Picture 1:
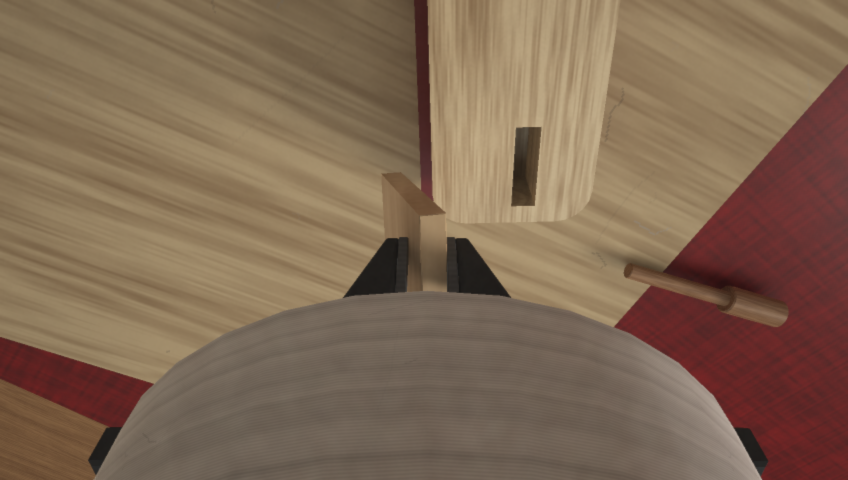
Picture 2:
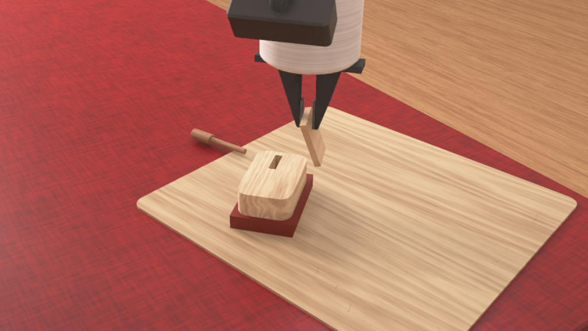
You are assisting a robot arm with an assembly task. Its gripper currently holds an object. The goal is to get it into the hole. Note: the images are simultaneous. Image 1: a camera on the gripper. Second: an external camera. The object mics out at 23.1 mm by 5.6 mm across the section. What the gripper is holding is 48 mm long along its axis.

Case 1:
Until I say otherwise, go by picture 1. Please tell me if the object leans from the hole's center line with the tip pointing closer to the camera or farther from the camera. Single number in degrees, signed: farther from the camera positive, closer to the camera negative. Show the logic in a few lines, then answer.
If it were straight, the object would be seen about 31° from end-on
It's seen about 17° from end-on
Its tail end leans 31 - 17 = 14° closer to the camera, so its tip points farther from the camera
Answer: 14
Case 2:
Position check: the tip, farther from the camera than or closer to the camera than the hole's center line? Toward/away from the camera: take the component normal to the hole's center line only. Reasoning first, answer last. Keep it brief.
Picture 1: tip at [393, 212], hole at [525, 168]
Picture 2: tip at [320, 157], hole at [275, 161]
Let g be the gap along the axis, d the offset away from picture 1's camera, and s the offset to the right in picture 1
s ≈ -38.4 mm
In picture 1 it looks -0.2 mm out along the axis: 0.46 g + 0.86 d + 0.22 s = -0.2
In picture 2 it looks 3.9 mm out along the axis: 0.86 g + 0.5 d + 0.08 s = 3.9
Solving: g = 3.7 mm, d = 7.6 mm
Answer: farther
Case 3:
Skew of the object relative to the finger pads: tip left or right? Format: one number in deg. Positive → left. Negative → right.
14
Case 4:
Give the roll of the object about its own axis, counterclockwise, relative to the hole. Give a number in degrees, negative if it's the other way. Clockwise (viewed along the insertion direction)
-2
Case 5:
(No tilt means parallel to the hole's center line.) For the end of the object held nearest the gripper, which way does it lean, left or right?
right
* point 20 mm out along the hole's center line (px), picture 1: [537, 203]
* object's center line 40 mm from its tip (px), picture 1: [425, 256]
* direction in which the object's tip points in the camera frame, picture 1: [-0.23, -0.28, 0.93]
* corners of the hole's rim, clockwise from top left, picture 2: [275, 154], [282, 155], [275, 169], [268, 168]
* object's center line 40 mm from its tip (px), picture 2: [308, 123]
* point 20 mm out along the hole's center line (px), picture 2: [275, 141]
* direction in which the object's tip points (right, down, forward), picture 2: [0.28, 0.70, 0.66]
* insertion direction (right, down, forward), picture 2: [-0.02, 0.86, 0.51]
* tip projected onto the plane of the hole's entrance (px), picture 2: [320, 161]
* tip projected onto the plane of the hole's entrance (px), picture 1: [393, 206]
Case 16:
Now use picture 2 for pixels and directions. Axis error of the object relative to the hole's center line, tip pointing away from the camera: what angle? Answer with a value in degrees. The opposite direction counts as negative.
13
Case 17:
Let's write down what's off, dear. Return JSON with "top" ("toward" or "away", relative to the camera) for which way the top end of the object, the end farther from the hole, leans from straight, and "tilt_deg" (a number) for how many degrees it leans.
{"top": "toward", "tilt_deg": 13}
